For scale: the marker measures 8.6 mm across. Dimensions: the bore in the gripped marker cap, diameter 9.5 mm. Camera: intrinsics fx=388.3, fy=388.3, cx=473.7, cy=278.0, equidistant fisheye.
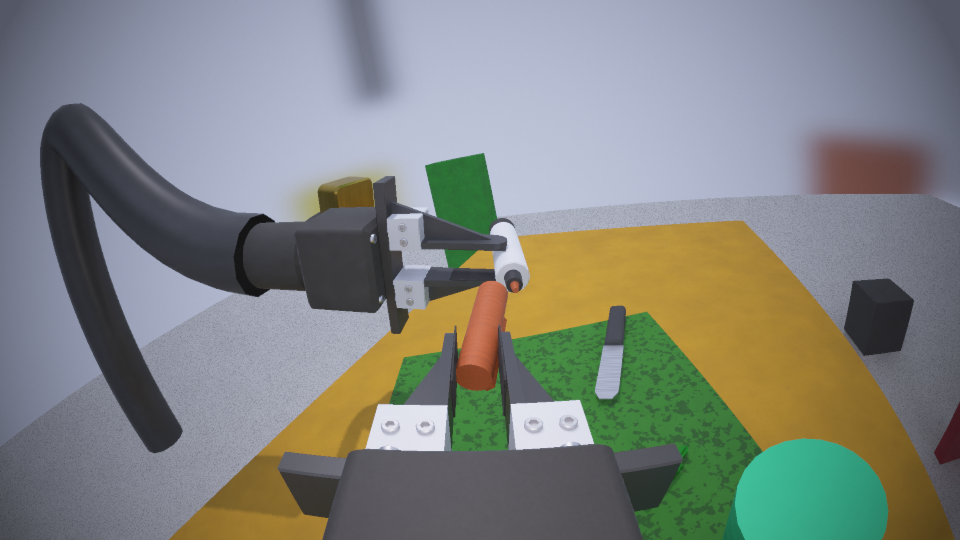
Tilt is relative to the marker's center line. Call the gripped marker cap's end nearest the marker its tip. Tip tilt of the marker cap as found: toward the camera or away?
As found, the tip is tilted 7° toward the camera.
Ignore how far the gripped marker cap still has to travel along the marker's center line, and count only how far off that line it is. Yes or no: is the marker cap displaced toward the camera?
Yes
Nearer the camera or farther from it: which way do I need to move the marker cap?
Farther from it.
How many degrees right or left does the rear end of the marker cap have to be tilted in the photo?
12° right.
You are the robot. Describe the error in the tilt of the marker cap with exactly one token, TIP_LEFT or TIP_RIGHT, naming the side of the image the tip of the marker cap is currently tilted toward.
TIP_RIGHT
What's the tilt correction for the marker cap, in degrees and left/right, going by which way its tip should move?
12° left
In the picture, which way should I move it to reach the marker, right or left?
right
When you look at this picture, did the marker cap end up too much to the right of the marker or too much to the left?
left
